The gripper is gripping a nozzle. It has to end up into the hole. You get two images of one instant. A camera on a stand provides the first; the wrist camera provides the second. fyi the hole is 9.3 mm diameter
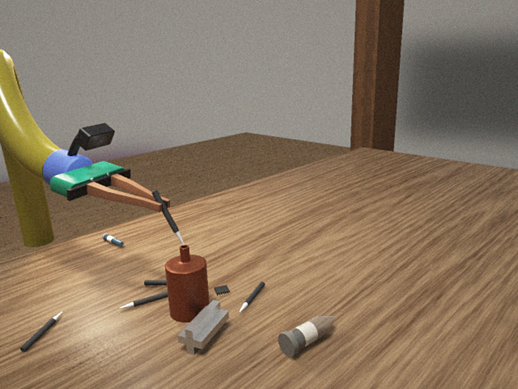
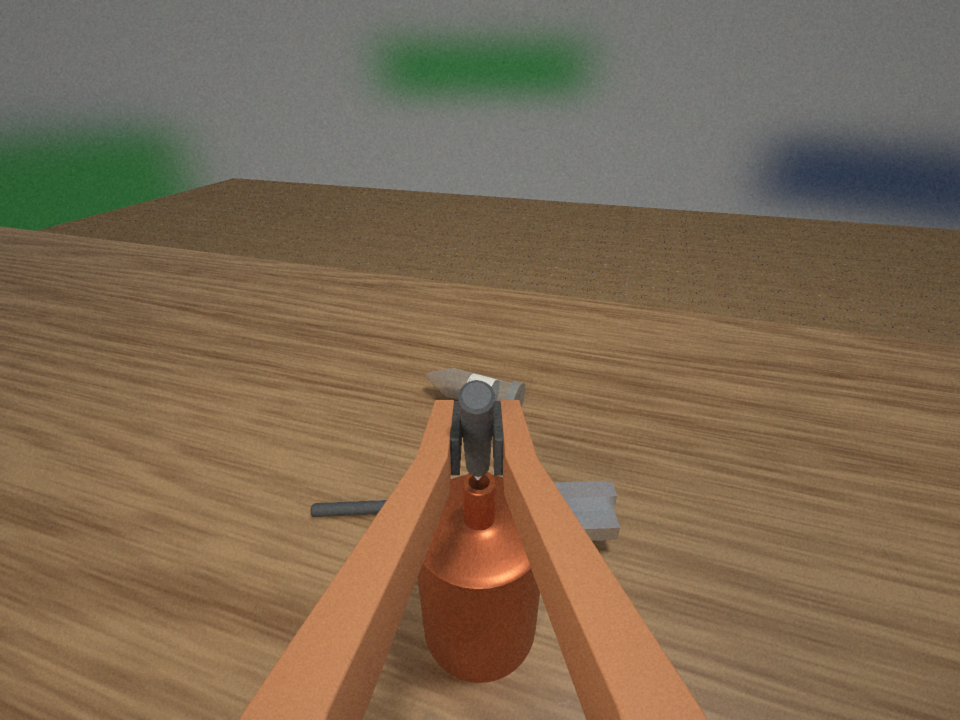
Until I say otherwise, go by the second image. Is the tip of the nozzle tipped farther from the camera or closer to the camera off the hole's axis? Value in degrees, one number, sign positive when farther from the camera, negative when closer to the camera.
30
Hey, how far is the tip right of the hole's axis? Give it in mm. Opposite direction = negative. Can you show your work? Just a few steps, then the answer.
Tip at [478, 478], hole at [479, 481]
Gap along the axis ≈ 2.6 mm
Pushed straight in, it lands at [478, 482]
Its miss has a component of 1.0 px left
Scale that way ≈ 2.32 px/mm
Offset = 1.0 / 2.32 = 0.4 mm
Final answer: -0.4
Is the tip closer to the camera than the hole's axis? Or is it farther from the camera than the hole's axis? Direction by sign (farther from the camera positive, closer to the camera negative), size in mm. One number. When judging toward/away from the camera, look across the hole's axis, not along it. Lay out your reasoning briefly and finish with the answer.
The second image: tip at [478, 478], hole at [479, 481]
The first image: tip at [184, 244], hole at [184, 246]
Let g be the gap along the axis, d the offset away from the second image's camera, and s the offset to the right in the second image
s ≈ -0.4 mm
In the second image it looks 1.4 mm out along the axis: 0.67 g + 0.74 d = 1.4
In the first image it looks 2.6 mm out along the axis: 0.91 g - 0.25 d - 0.33 s = 2.6
Solving: g = 2.6 mm, d = -0.5 mm
Final answer: -0.5
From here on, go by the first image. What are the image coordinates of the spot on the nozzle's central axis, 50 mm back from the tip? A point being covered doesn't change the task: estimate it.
[167, 215]
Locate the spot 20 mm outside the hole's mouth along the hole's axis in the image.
[183, 234]
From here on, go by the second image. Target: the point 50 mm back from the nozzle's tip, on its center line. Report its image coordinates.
[477, 444]
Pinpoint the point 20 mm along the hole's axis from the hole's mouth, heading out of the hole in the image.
[478, 447]
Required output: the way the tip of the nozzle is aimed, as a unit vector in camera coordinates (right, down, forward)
[0.00, 0.45, 0.89]
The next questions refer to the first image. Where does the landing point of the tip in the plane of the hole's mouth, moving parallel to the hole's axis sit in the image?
[184, 246]
